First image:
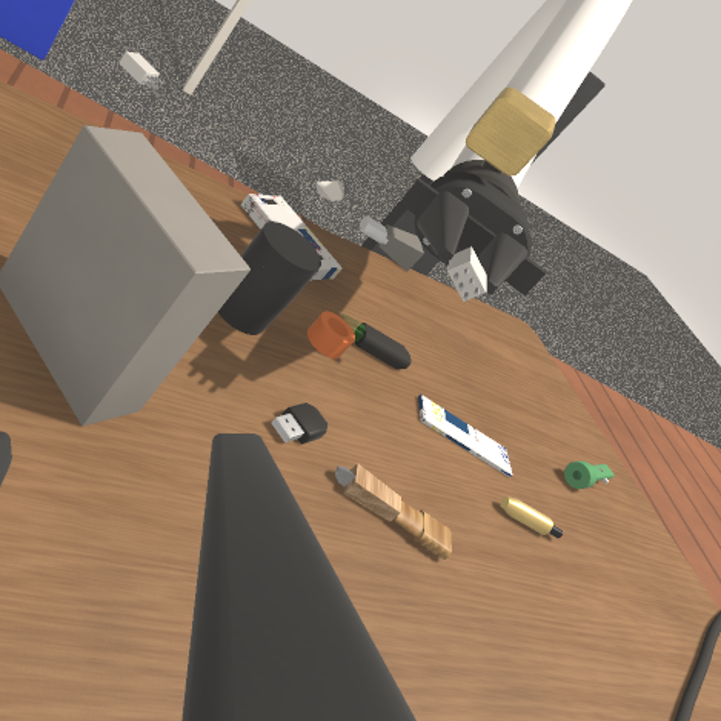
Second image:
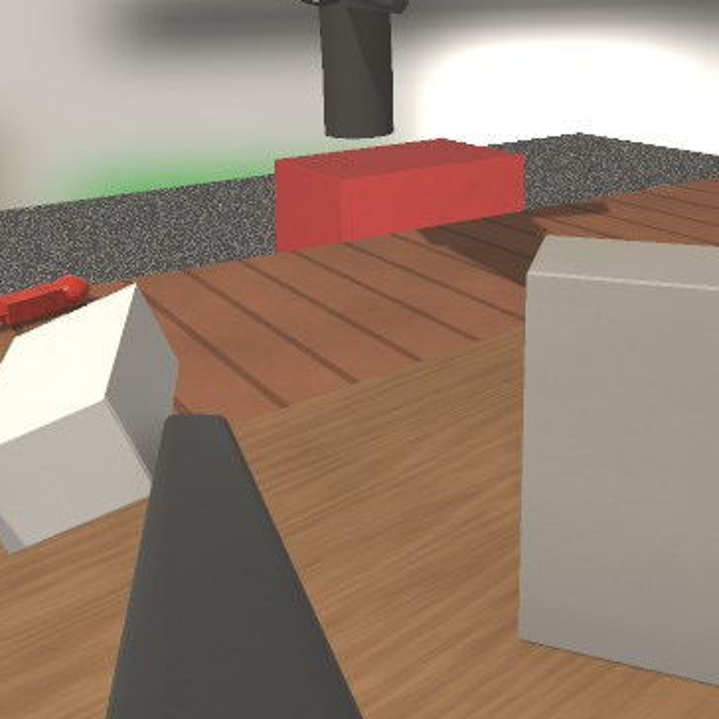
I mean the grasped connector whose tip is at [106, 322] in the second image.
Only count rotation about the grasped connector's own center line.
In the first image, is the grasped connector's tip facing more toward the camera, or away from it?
toward

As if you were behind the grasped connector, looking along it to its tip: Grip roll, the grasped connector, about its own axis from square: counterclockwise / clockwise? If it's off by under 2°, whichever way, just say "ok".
counterclockwise
